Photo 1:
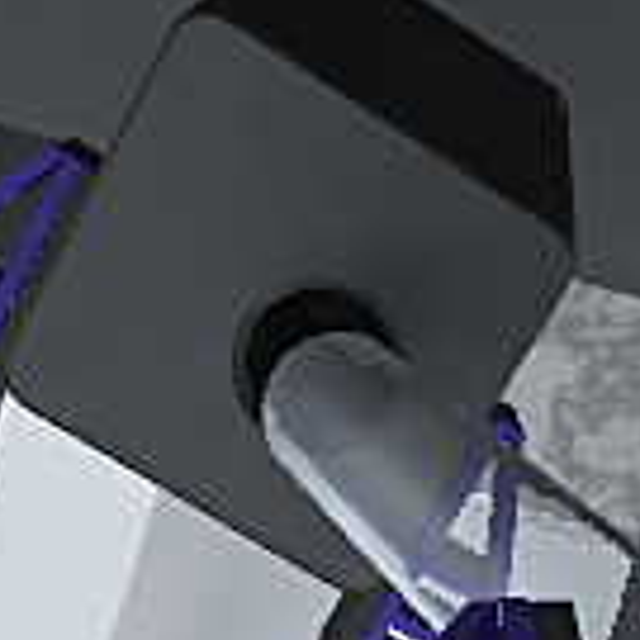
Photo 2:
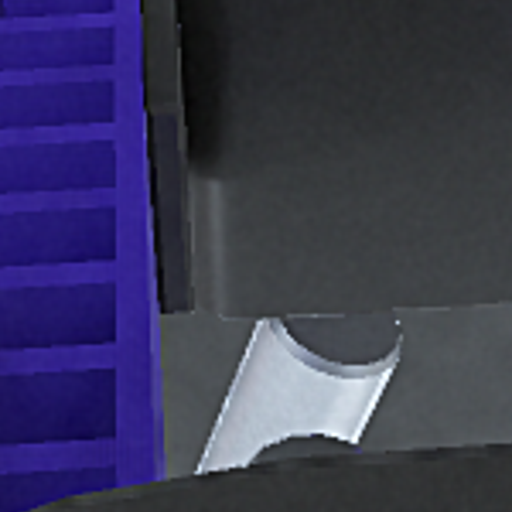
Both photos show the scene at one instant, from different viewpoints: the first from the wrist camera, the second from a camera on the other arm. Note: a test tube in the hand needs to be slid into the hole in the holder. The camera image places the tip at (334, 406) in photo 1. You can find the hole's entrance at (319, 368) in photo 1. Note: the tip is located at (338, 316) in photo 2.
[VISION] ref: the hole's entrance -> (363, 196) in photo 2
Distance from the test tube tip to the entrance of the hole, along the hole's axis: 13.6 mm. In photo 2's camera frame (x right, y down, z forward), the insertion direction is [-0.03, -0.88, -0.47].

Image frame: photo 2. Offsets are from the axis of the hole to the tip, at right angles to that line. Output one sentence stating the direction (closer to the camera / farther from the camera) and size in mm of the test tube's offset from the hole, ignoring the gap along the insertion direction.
The test tube is 1 mm farther from the camera.
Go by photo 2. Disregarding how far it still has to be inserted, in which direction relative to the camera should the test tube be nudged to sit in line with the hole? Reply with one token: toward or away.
toward
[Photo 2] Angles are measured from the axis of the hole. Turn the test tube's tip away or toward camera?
away
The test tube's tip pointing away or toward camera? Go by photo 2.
toward
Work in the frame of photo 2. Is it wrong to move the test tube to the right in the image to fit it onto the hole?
No
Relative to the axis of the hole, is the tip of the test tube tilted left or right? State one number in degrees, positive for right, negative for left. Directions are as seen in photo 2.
18
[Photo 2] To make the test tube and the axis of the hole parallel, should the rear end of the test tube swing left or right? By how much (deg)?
18° right
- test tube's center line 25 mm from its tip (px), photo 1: (422, 487)
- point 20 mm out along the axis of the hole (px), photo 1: (298, 428)
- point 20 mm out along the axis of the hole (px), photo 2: (362, 380)
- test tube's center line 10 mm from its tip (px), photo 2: (306, 387)
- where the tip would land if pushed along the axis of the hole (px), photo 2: (337, 189)
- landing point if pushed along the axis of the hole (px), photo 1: (347, 367)
